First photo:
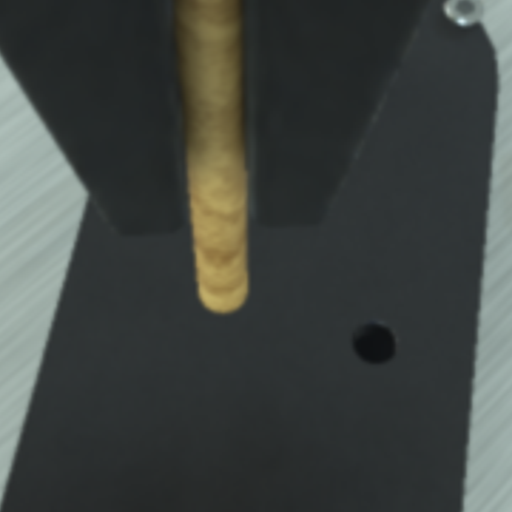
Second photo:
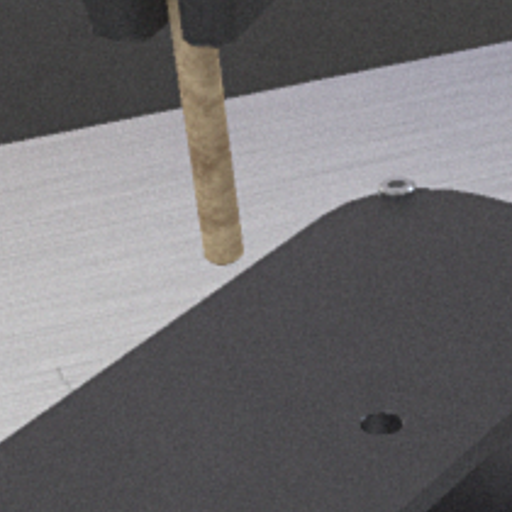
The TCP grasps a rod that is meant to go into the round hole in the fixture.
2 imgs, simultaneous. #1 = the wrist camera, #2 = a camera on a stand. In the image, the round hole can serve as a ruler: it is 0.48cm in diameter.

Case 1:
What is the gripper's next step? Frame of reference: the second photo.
Tilt the rod's tail end 2° right, pivoting on its tip. Shift the rod 16.6 mm right and 5.1 mm towards the camera. Then slide it straight in.

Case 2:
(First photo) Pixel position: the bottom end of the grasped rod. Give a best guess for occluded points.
(223, 292)

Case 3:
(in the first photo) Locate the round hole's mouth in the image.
(375, 342)

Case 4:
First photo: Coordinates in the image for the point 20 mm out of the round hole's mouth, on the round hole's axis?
(395, 264)

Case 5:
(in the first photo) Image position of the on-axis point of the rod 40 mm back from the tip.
(211, 73)

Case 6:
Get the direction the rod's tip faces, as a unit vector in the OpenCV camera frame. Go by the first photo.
[0.00, 0.53, 0.85]

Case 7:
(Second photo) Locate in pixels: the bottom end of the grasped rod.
(224, 258)

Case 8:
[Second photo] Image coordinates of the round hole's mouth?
(381, 422)

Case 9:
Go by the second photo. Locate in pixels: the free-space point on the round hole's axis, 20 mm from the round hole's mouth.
(374, 274)

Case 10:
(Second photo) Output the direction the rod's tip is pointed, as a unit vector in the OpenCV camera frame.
[0.15, 0.83, 0.54]

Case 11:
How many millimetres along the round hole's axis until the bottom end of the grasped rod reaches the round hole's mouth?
20.7 mm

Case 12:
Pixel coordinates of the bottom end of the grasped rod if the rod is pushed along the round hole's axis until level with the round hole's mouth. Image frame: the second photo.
(239, 408)

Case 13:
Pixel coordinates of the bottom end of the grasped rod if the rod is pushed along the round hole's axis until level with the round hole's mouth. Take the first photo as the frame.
(223, 371)
